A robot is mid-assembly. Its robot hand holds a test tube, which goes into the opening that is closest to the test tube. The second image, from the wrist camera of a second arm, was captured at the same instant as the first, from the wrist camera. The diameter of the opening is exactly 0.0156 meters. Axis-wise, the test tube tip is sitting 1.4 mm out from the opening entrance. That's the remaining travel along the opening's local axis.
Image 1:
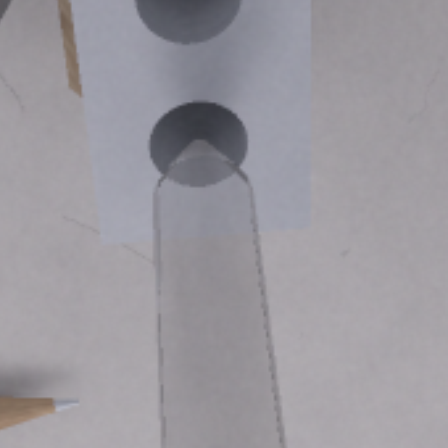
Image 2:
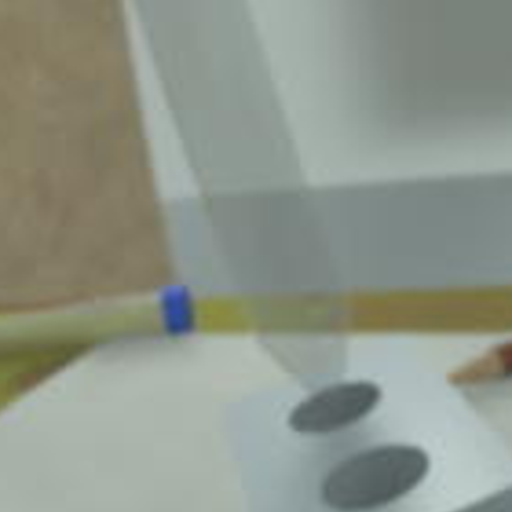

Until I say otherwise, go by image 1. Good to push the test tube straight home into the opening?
Yes. It's lined up and straight, so push it straight in.
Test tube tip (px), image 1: (199, 150)
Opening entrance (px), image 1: (198, 145)
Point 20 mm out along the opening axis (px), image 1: (204, 218)
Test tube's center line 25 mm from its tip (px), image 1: (206, 244)
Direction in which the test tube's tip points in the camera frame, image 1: [0.00, -0.67, 0.74]
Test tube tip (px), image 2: (331, 398)
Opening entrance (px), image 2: (334, 406)
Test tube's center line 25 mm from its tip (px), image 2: (277, 254)
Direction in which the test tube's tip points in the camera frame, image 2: [0.27, 0.90, 0.33]
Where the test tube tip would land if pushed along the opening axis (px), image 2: (334, 406)
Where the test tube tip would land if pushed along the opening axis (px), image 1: (198, 145)
